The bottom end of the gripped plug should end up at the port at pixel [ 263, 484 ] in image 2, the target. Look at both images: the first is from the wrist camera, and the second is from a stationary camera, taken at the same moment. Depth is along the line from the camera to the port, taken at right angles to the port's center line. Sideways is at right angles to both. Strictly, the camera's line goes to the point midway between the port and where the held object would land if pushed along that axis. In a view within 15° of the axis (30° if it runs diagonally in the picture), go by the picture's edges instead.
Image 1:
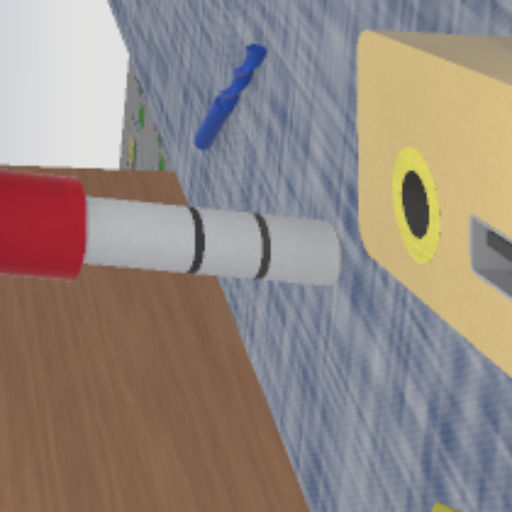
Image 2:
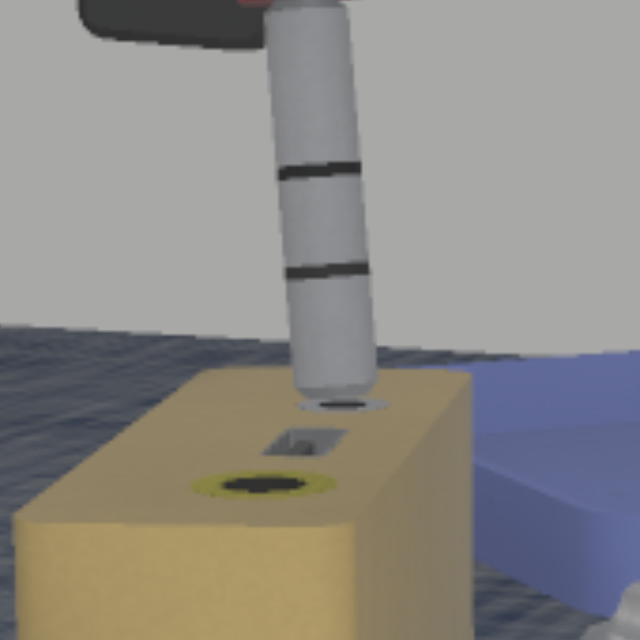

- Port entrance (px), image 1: (415, 204)
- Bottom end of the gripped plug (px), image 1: (334, 253)
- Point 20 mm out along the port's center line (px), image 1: (234, 197)
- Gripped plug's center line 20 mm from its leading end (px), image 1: (162, 236)
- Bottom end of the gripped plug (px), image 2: (337, 397)
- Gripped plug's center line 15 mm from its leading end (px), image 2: (321, 198)
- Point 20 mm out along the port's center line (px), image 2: (259, 225)
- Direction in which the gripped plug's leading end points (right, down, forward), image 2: [0.08, 1.00, 0.01]
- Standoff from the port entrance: 8 mm
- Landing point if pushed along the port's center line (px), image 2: (338, 495)
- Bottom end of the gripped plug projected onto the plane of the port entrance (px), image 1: (400, 255)
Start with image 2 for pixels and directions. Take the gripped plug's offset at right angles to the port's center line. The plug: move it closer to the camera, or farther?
Farther
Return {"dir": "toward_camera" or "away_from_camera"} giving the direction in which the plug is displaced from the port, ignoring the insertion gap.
{"dir": "toward_camera"}
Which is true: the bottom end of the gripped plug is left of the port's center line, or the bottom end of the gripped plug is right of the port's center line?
Right
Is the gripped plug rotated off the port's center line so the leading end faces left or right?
Right
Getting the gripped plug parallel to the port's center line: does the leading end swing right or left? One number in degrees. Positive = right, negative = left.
-4
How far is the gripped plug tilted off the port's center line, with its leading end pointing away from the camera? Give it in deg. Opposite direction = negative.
-7
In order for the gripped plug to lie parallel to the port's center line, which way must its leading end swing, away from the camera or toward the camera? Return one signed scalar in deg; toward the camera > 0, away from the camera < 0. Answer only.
-7
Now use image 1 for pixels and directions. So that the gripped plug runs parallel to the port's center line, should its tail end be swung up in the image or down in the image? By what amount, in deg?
3 degrees down
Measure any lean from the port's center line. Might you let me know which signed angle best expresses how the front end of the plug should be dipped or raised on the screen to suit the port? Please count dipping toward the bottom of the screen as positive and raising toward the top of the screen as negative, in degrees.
-3°
